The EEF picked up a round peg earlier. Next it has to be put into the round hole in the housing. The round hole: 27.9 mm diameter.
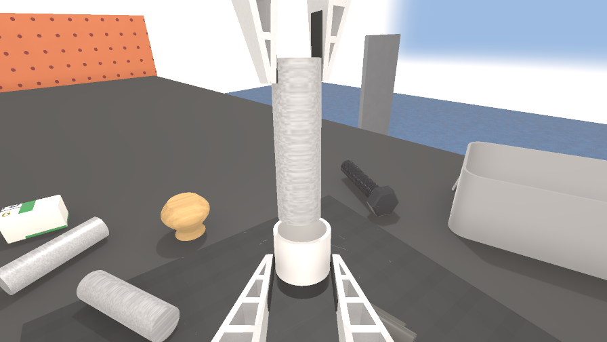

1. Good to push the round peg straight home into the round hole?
Yes. It's lined up and straight, so guide it straight in.
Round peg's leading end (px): (299, 215)
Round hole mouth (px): (302, 228)
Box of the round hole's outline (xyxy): [277, 216, 326, 242]
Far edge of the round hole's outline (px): (301, 216)
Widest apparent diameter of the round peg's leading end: 42 px
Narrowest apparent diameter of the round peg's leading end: 21 px
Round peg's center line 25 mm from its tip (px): (298, 173)
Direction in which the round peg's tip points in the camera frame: [0.02, 0.94, 0.33]
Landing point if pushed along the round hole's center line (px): (299, 227)
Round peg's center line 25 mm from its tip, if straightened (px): (298, 173)
